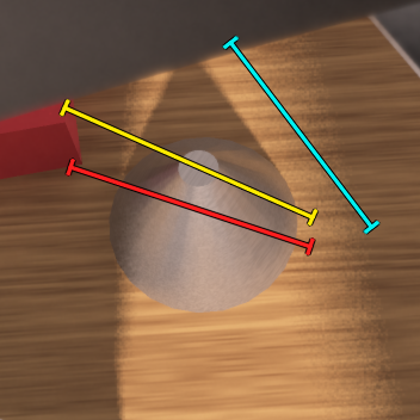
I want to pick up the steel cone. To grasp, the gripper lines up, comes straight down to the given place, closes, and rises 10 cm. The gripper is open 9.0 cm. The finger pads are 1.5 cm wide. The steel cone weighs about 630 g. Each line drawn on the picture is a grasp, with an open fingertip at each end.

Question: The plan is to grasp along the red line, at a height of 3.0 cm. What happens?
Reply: It slips out of the fingers as they lift.
